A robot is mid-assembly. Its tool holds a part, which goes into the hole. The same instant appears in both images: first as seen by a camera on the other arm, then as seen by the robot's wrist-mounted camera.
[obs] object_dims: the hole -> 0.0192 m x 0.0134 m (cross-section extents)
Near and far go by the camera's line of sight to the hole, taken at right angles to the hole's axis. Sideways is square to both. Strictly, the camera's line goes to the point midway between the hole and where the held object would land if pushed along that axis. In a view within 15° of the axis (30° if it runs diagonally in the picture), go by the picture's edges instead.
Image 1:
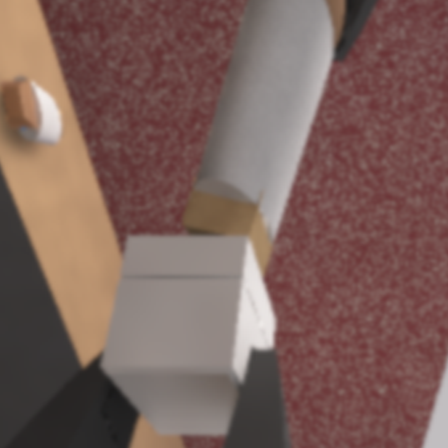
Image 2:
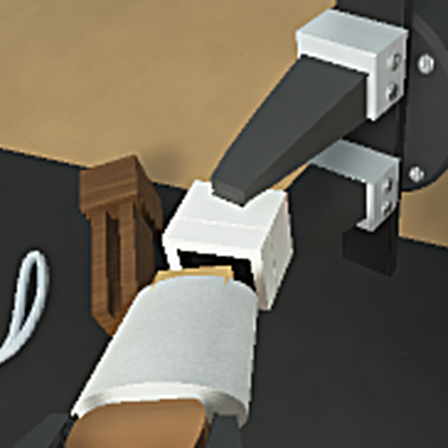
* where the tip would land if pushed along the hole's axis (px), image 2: (210, 269)
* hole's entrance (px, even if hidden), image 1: (208, 281)
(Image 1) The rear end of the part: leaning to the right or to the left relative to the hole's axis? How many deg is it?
8° right
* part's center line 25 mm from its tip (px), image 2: (181, 347)
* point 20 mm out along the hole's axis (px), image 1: (221, 192)
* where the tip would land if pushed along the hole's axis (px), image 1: (220, 286)
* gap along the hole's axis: 7 mm
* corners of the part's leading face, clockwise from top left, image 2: (161, 270), (229, 265), (238, 306), (173, 311)
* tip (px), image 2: (200, 289)
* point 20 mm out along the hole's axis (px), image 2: (189, 332)
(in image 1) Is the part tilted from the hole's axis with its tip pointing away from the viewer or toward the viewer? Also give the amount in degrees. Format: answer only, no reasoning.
17° away
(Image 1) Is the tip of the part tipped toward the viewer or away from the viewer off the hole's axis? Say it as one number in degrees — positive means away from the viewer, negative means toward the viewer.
17
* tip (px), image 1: (224, 253)
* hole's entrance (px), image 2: (217, 275)
